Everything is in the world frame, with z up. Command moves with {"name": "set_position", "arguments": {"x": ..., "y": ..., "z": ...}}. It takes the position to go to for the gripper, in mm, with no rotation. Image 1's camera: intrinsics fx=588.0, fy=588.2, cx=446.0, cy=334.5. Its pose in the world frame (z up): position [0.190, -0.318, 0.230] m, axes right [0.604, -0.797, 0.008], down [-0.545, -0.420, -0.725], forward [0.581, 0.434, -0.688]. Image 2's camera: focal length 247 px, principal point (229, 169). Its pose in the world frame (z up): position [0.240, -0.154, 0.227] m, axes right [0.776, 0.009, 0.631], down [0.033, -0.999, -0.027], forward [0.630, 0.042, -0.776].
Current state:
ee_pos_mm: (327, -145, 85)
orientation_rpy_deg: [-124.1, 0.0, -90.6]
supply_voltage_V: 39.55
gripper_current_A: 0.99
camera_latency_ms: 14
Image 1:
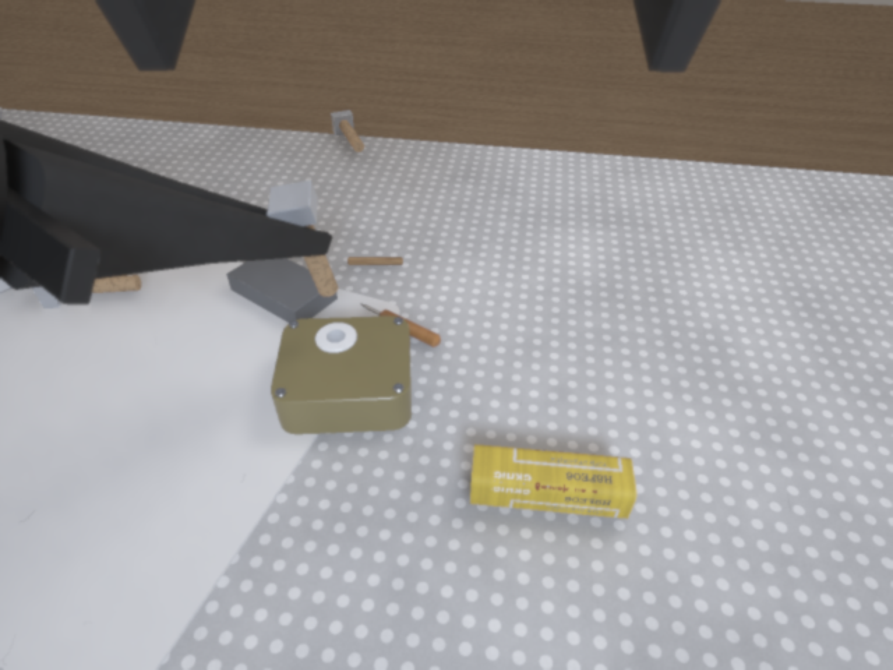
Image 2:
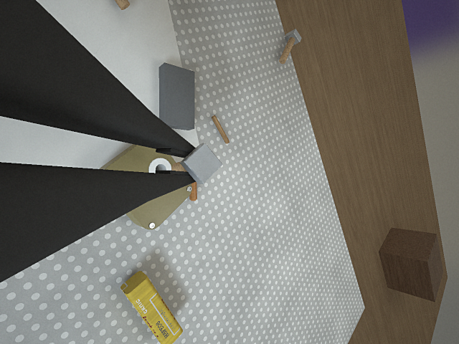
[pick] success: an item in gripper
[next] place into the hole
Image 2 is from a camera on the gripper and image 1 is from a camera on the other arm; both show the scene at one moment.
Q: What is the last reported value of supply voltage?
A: 39.55 V

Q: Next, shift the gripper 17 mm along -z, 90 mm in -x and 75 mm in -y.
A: {"name": "set_position", "arguments": {"x": 237, "y": -220, "z": 68}}
